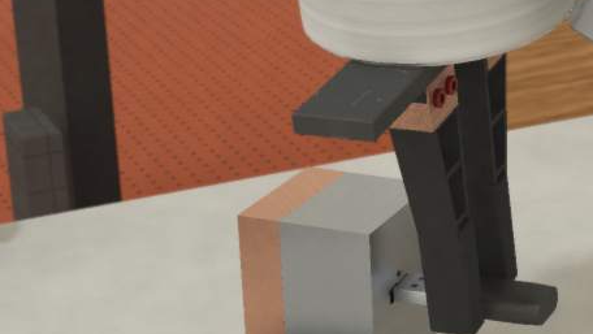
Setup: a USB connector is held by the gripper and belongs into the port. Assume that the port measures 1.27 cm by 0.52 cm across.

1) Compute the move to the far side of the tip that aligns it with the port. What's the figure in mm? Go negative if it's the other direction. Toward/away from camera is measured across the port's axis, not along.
-1
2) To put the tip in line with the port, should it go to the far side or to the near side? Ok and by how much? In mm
near side, 1 mm
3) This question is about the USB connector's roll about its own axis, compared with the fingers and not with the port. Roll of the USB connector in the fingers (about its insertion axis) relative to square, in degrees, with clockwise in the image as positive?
7°
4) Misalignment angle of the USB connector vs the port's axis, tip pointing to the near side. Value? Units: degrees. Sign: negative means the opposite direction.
-1
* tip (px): [401, 286]
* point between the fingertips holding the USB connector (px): [475, 302]
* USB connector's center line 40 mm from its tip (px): [523, 302]
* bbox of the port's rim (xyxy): [389, 273, 408, 305]
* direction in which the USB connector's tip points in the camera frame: [-0.95, -0.09, 0.31]
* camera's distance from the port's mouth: 53.6 cm
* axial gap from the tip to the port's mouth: 0 mm
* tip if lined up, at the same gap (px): [399, 289]
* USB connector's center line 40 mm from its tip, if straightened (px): [523, 305]
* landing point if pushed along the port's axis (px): [401, 286]
